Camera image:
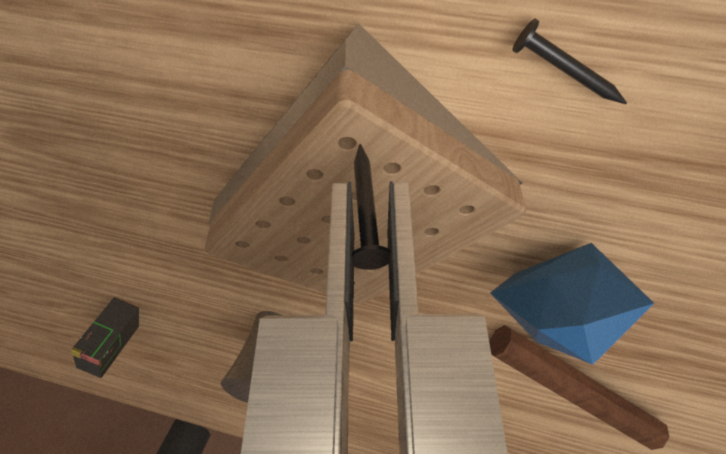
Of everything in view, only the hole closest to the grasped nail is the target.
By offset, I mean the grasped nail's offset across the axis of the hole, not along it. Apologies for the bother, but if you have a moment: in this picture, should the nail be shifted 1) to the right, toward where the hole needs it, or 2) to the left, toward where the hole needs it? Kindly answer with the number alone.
2

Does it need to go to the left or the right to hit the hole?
left

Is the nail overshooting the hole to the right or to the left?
right

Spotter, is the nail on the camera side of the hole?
Yes

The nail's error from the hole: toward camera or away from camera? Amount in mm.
Toward camera, 2 mm.

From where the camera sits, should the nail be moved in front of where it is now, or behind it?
behind

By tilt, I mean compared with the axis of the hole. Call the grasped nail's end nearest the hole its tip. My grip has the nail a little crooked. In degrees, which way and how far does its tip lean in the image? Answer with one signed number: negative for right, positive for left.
4°

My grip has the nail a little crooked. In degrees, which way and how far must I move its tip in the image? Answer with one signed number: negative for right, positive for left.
-4°
